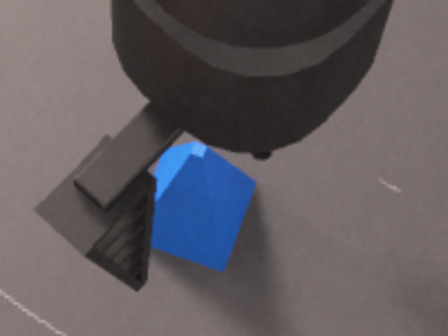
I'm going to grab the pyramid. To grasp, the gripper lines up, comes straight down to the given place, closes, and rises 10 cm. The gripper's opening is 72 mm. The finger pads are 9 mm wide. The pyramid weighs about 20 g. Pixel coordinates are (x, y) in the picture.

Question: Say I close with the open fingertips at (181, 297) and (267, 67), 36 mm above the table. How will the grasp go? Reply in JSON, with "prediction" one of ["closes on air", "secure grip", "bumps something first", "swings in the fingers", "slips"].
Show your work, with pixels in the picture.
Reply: Way in: clear.
The fingers overlap it by 21 mm from their tips.
Width at the pads: 14 mm
Once gripped, the pads press on it about 10° from head-on.
Weight: about 20 g
Center of mass: (194, 194), 6 mm horizontally from the middle of where it's gripped
The pads can hold that.
Answer: {"prediction": "secure grip"}
